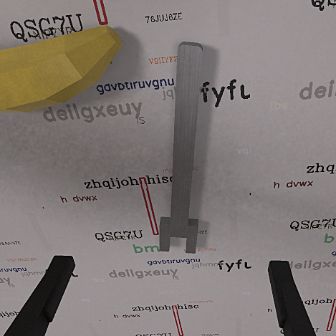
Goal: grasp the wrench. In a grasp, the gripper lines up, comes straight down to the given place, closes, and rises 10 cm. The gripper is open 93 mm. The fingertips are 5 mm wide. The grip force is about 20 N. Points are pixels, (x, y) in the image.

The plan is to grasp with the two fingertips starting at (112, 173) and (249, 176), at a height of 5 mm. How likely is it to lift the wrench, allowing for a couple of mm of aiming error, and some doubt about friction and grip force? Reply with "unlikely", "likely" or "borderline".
likely
